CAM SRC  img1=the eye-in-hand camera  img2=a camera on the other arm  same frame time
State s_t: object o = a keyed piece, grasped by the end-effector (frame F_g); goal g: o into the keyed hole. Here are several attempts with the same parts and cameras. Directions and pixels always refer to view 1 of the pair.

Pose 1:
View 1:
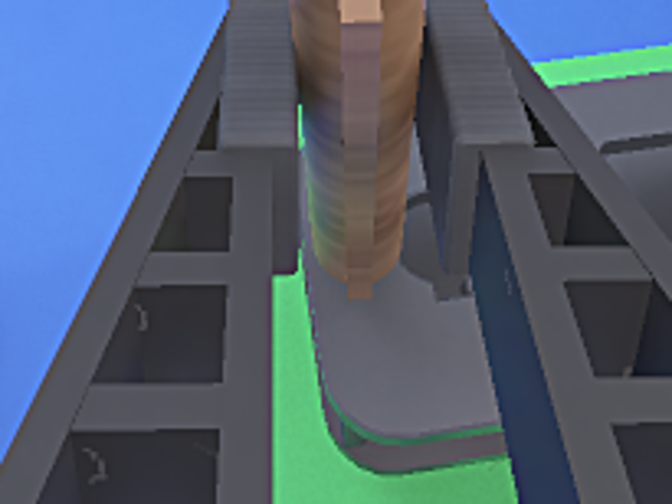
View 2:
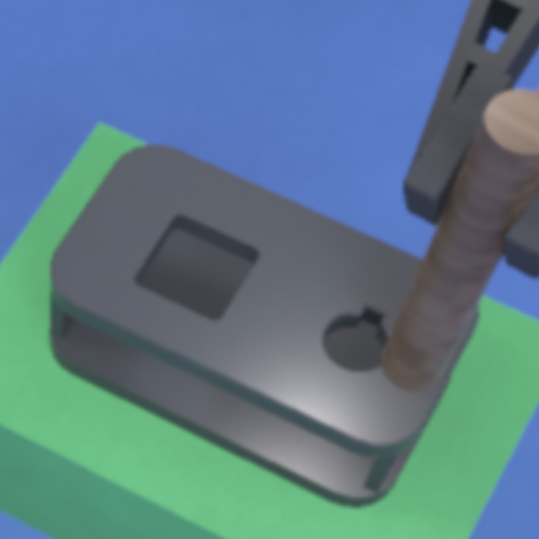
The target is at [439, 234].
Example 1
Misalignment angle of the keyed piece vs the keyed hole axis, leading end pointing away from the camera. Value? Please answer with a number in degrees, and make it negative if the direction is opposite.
0.4
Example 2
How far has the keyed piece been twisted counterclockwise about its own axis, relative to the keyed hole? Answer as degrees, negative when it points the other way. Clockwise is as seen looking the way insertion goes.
-7.8
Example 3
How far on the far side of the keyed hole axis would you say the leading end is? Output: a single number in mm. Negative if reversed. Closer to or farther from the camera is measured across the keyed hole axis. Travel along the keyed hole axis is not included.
-3.3

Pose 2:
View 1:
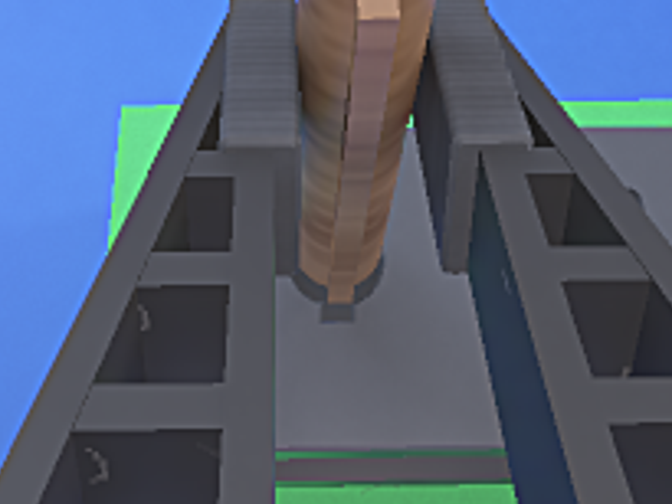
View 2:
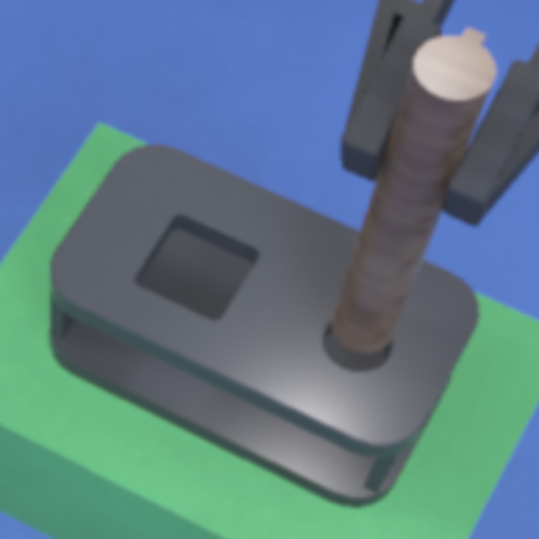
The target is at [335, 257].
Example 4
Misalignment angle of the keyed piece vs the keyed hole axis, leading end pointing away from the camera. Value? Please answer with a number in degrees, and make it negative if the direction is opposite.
0.0
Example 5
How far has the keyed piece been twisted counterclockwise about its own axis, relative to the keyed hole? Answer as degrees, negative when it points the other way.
0.0
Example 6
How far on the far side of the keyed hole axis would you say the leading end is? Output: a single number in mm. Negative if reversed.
0.0

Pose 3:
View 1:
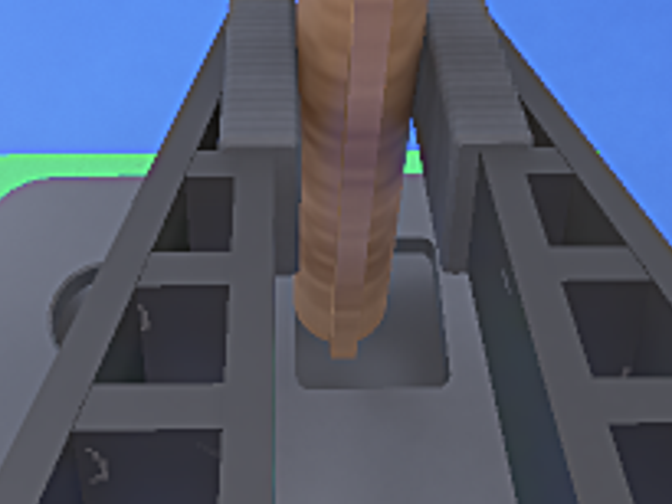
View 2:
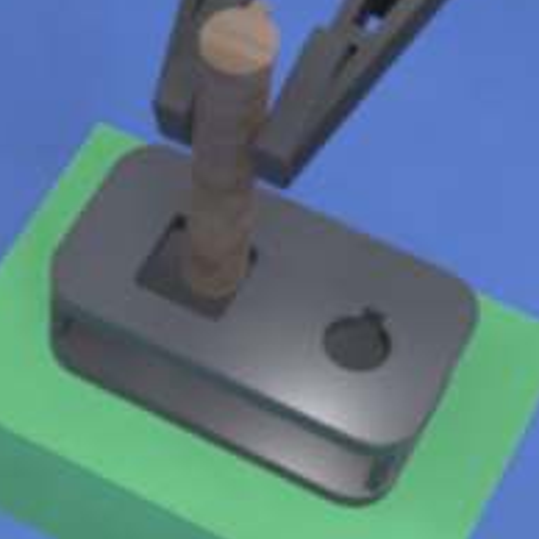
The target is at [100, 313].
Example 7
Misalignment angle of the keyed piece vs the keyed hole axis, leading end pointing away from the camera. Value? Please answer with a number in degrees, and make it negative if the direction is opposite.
-5.9
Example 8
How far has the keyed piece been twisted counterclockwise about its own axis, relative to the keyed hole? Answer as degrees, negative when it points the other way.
0.0

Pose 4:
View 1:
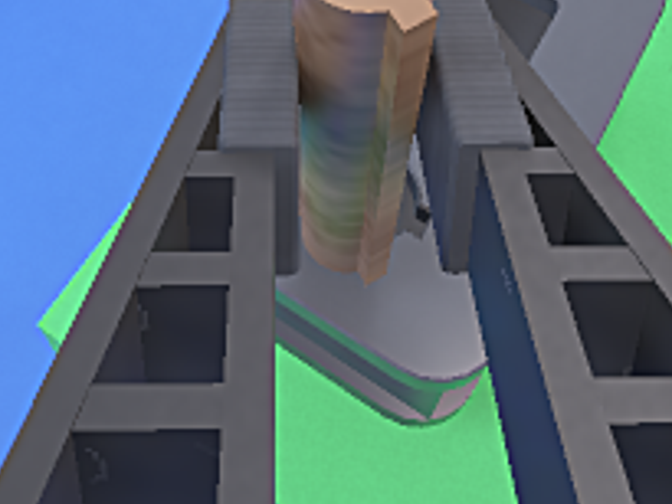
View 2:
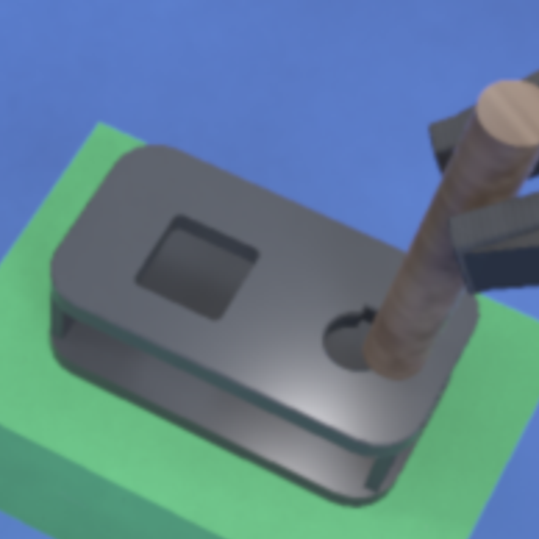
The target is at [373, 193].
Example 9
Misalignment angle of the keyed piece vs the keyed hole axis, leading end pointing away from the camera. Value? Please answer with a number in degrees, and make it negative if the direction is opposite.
2.8
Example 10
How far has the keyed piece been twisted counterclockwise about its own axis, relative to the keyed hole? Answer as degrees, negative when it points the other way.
-28.1
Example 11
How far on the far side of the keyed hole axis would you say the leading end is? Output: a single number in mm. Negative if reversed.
-6.4

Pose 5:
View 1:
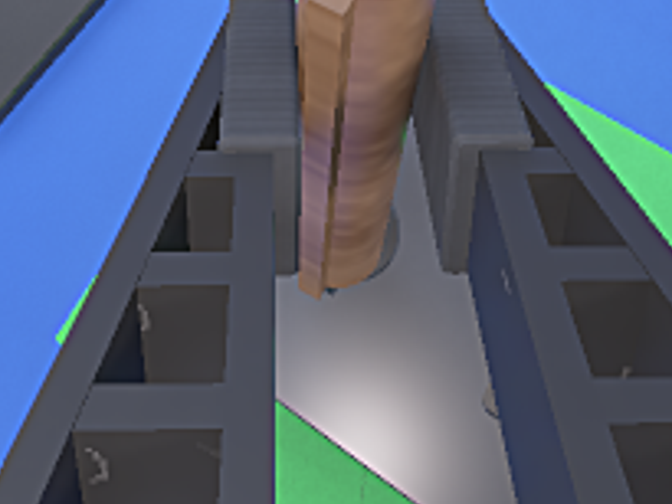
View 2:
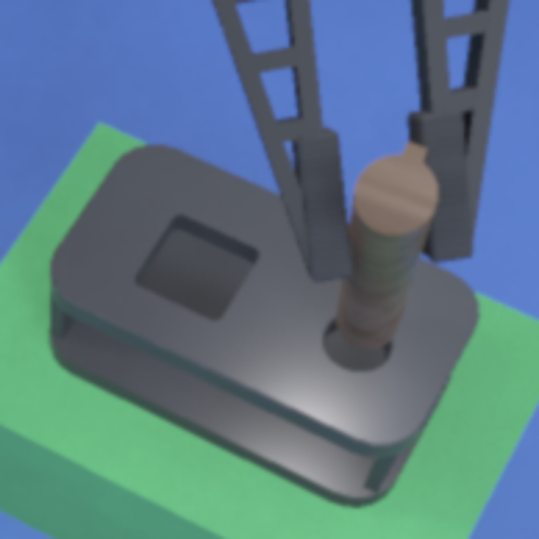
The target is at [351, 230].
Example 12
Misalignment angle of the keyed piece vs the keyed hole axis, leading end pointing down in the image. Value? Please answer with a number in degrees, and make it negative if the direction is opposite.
17.1
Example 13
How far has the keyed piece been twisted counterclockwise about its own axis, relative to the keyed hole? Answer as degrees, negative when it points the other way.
4.2
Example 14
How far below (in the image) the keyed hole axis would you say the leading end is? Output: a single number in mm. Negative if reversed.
1.8
